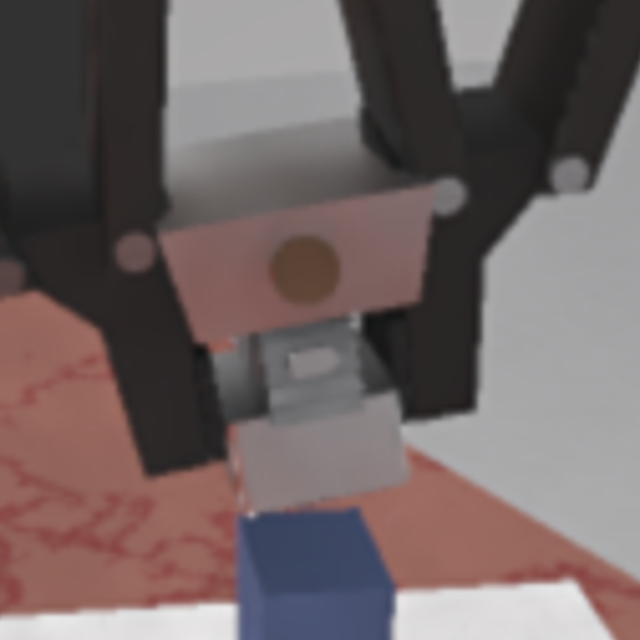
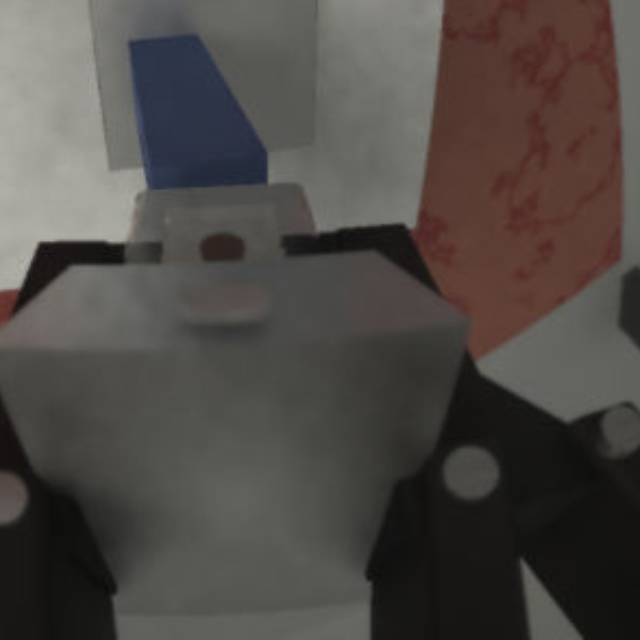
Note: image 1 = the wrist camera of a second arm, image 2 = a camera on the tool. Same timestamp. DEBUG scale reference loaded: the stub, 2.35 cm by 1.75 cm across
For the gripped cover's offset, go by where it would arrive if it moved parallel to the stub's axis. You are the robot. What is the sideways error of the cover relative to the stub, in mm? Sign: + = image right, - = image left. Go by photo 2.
-0.8 mm
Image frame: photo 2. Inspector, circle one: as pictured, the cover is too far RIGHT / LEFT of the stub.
Left
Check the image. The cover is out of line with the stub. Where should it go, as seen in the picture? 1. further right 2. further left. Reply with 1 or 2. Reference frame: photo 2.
1
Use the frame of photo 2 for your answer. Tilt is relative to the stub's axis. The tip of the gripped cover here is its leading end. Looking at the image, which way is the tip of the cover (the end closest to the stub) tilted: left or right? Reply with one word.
right
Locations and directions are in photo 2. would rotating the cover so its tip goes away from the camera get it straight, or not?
no
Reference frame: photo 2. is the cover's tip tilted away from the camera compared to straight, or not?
yes
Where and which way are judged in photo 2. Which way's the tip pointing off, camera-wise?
Away from the camera.
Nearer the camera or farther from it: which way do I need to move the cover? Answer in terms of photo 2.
Farther from it.
